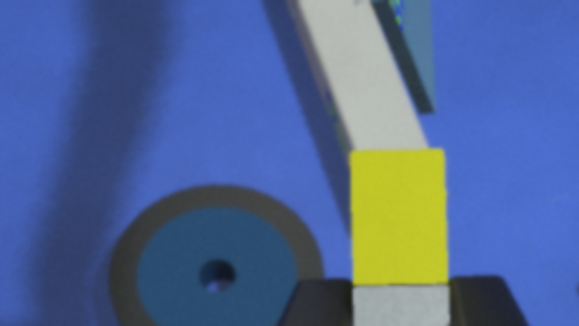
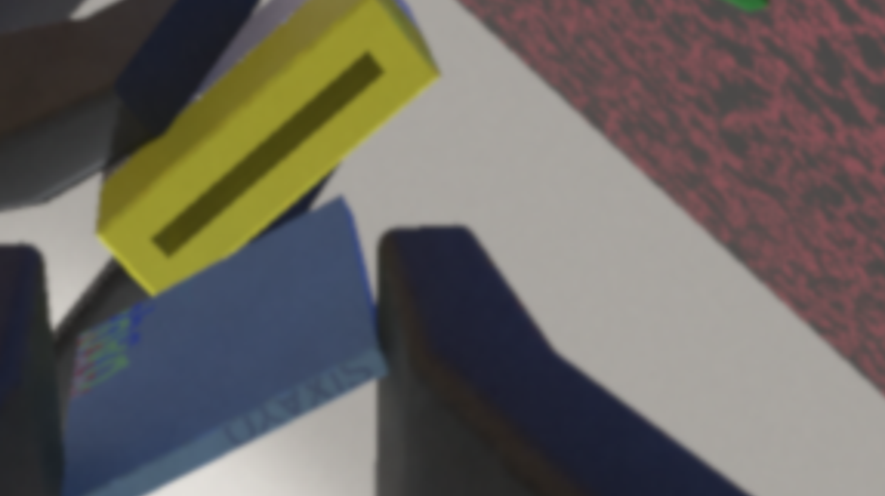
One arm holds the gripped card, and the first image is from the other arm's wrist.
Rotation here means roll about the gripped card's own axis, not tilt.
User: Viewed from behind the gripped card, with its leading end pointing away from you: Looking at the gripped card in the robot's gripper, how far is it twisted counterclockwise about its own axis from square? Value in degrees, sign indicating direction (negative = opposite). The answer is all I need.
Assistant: 27

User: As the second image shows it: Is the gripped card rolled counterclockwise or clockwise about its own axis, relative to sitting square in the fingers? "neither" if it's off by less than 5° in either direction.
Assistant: Counterclockwise
